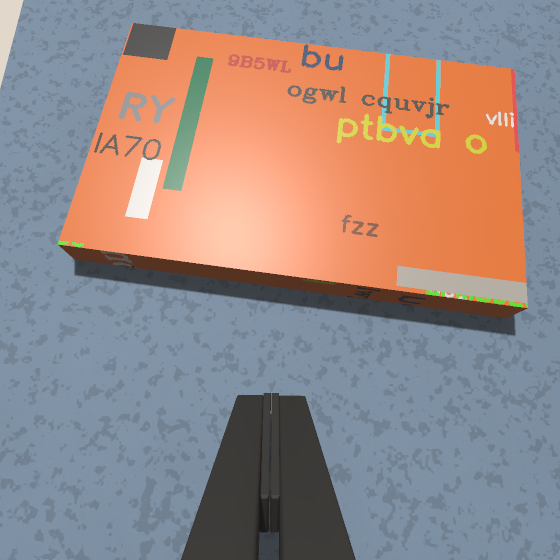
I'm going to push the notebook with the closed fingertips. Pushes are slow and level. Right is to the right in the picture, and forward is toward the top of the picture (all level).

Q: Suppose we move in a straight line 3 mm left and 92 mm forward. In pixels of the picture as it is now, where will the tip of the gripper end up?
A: (263, 142)

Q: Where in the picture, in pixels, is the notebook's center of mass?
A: (305, 159)

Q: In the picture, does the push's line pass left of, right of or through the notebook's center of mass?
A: Left of it

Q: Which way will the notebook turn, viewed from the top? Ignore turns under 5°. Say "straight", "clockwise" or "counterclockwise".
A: clockwise

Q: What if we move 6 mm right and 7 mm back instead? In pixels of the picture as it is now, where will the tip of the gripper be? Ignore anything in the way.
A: (291, 433)

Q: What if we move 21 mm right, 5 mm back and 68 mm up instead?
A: (421, 416)

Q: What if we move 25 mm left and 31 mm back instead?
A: (174, 528)

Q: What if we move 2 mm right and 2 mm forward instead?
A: (279, 400)
